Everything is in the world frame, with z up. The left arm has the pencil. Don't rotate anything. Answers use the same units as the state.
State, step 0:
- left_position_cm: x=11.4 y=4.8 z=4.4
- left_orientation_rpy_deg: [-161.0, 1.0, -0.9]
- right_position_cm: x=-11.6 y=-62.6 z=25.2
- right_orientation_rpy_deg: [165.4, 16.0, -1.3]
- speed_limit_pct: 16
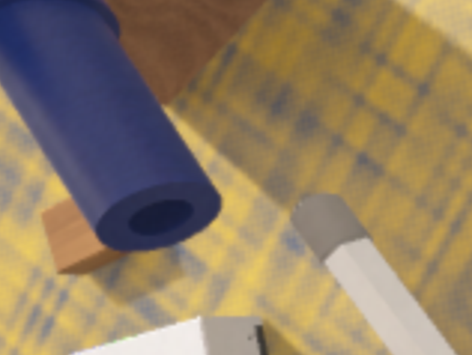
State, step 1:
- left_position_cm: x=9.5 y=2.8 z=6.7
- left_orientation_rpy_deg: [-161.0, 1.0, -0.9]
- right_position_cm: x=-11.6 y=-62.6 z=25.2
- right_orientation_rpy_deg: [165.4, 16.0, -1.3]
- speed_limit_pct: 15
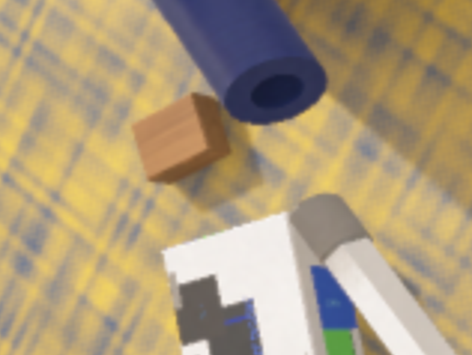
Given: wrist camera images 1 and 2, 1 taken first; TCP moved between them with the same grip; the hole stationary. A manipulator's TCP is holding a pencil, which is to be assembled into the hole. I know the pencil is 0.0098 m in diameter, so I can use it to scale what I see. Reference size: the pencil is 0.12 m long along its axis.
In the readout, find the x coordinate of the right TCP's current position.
-11.6 cm
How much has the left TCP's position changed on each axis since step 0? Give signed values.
x=-1.9 y=-2.0 z=2.3
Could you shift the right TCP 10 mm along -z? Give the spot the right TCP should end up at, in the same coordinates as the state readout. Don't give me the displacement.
x=-11.6 y=-62.6 z=24.2
